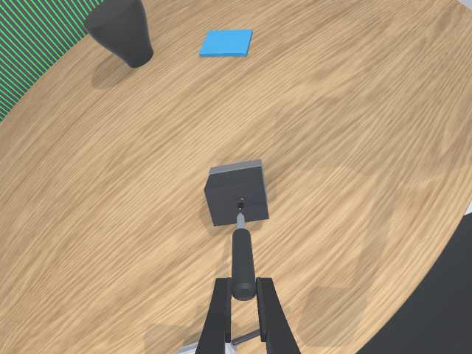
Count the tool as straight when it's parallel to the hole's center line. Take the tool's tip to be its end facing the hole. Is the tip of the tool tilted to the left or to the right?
The tip is tilted to the left.

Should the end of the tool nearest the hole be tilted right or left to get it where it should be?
right

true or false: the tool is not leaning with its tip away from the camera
false

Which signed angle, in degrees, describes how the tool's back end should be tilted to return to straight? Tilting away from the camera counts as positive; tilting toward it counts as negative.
+6°
